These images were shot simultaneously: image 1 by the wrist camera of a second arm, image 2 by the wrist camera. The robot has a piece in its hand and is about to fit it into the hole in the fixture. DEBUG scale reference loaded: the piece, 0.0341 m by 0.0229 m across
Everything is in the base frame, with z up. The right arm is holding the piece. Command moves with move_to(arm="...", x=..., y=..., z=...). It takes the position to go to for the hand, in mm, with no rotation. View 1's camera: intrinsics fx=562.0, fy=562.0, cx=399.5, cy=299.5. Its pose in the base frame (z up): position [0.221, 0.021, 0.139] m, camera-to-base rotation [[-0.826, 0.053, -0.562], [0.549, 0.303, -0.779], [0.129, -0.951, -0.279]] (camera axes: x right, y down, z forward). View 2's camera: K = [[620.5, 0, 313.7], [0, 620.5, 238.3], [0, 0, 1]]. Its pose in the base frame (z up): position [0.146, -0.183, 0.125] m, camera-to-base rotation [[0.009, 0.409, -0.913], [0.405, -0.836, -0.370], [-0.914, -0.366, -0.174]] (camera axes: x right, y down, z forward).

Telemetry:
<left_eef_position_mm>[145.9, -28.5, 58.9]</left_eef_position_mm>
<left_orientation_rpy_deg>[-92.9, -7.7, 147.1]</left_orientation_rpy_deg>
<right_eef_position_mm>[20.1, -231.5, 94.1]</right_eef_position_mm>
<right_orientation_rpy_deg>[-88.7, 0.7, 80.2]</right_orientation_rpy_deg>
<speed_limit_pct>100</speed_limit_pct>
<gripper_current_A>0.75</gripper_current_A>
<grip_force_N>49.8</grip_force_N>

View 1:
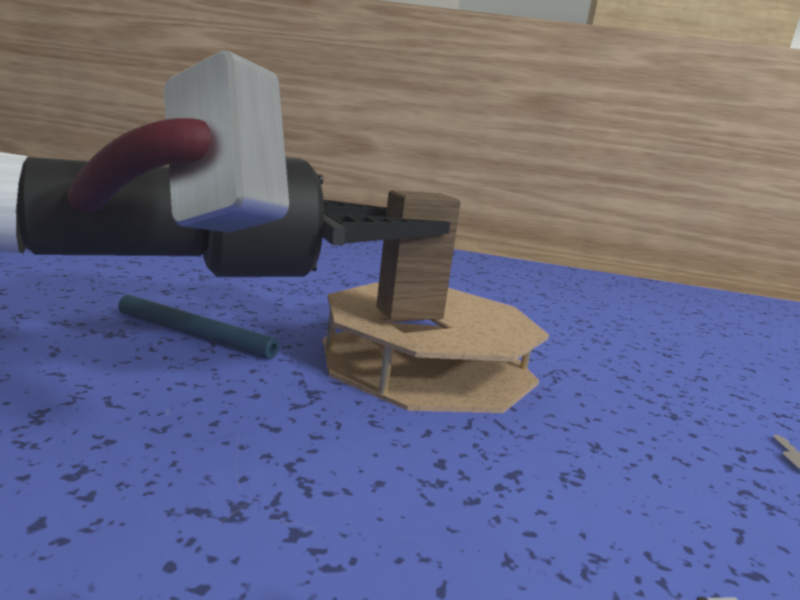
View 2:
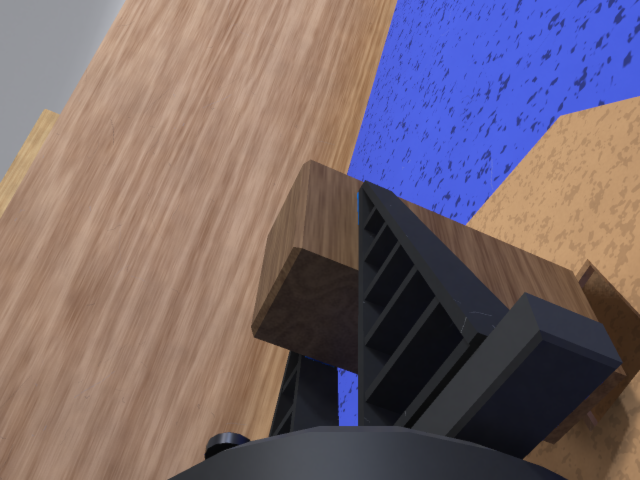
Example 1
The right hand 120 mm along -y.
move_to(arm="right", x=20.1, y=-351.5, z=94.1)
